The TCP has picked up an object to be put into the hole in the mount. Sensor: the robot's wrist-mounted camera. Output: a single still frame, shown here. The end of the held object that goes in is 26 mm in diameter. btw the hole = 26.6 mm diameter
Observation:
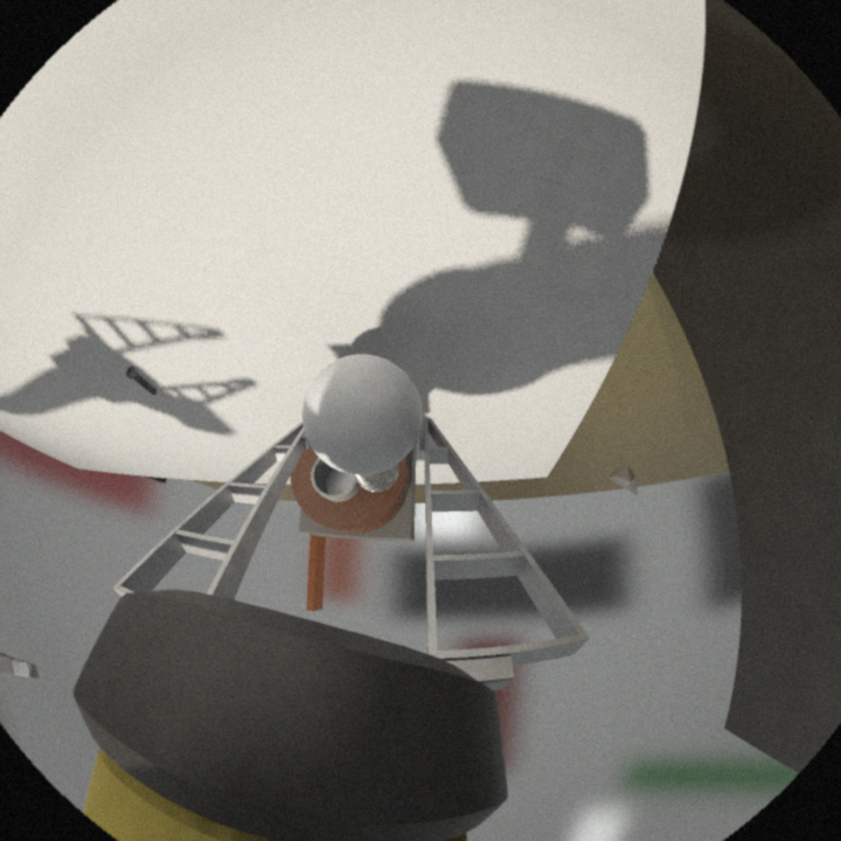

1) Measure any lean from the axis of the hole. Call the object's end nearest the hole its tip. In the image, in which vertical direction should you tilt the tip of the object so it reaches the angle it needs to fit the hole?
Up

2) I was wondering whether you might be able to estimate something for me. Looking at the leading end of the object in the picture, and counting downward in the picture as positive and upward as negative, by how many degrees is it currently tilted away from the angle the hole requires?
+11°

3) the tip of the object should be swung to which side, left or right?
right

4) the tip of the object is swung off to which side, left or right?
left
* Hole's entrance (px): (333, 473)
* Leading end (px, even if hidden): (377, 472)
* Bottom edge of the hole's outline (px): (332, 495)
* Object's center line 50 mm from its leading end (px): (364, 424)
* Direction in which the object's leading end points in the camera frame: [0.00, 0.57, 0.82]
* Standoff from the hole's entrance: 4 mm
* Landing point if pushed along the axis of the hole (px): (378, 474)
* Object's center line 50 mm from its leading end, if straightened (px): (358, 443)
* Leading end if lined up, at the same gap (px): (332, 472)
